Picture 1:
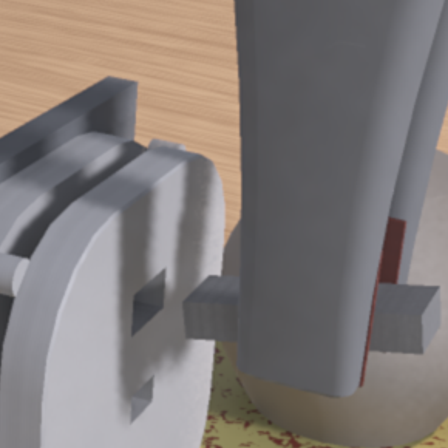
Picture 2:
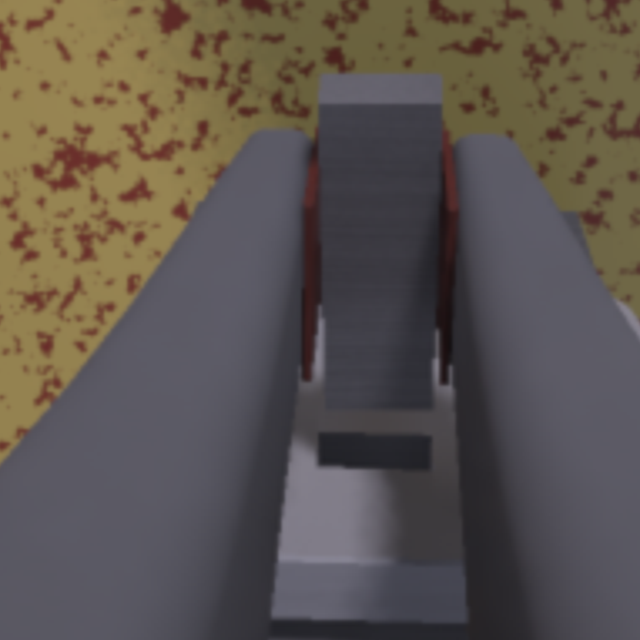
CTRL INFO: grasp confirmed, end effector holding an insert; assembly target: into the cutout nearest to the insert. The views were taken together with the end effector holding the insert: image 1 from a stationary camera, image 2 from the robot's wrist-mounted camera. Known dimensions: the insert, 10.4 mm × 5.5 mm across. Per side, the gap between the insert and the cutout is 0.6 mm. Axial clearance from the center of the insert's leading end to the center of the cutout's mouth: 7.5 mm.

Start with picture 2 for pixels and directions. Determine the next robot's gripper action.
Swing the insert's back end 10.2 deg away from the camera, pivoting on its tip. Move the insert 0.0012 m away from the camera. Then push it straight in.
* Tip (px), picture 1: (197,306)
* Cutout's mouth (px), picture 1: (148,301)
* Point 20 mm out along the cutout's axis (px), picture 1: (281,334)
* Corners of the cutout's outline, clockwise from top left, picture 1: (133,295), (166,266), (163,307), (130,338)
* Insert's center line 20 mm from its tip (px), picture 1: (334,314)
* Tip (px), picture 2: (379,391)
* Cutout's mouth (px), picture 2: (375,450)
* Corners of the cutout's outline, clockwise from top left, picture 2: (319,431), (431,435), (433,470), (315,467)
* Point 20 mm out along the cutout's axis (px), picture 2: (380,269)
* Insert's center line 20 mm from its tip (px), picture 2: (380,219)
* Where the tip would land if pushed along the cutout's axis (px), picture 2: (377,457)
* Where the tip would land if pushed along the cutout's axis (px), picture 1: (148,294)
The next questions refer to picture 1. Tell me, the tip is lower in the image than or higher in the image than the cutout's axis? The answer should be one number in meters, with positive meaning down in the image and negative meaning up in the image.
-0.0010
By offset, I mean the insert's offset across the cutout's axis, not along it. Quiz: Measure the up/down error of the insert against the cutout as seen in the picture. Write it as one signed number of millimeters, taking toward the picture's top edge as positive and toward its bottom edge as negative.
+1.0 mm
